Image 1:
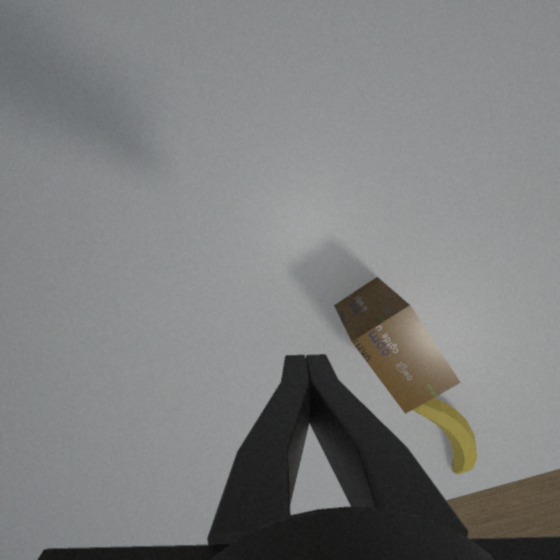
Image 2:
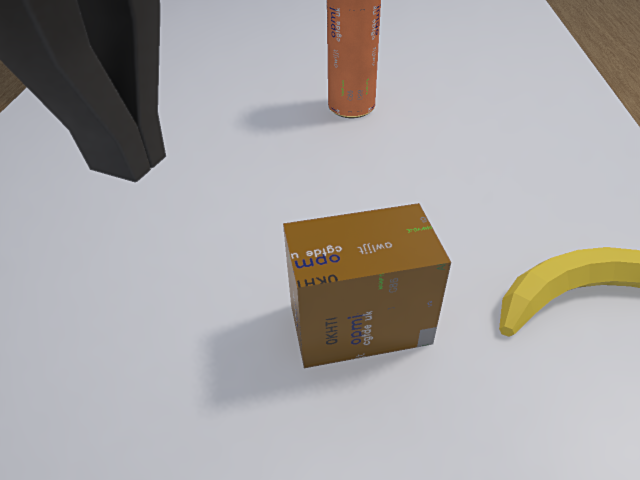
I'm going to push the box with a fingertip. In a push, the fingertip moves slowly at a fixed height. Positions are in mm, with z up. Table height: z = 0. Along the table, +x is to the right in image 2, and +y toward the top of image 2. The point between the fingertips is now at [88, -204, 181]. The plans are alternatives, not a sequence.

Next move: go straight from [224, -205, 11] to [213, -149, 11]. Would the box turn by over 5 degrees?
Yes

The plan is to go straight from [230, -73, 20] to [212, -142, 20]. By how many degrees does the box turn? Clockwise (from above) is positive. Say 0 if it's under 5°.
40

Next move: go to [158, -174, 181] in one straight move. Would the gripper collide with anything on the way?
No.
